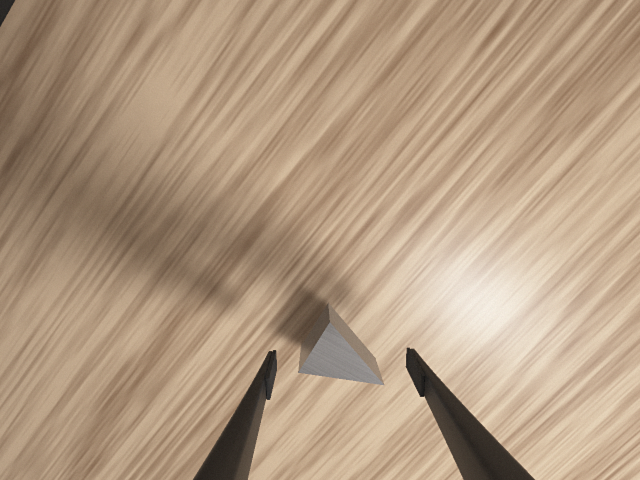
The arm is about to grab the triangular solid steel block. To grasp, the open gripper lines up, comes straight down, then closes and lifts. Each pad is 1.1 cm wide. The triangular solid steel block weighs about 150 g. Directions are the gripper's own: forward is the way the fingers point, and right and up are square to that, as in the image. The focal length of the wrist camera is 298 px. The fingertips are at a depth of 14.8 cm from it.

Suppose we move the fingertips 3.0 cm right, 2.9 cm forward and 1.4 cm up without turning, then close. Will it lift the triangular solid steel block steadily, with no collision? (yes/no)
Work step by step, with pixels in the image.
Open fingertips: (333, 309) and (443, 307)
Their height above the table: 0.8 cm
Way in: a finger hits the triangular solid steel block at (332, 332).
Answer: no

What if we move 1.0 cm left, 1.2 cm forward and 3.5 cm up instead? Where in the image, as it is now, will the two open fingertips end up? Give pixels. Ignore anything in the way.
(258, 284) and (382, 282)

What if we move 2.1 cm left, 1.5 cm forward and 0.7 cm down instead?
(243, 355) and (360, 353)

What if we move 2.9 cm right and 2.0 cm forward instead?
(333, 338) and (447, 336)

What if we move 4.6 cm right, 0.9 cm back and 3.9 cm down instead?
(371, 441) and (501, 439)

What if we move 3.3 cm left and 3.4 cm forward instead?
(229, 328) and (335, 326)

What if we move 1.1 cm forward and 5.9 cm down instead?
(283, 442) and (396, 440)
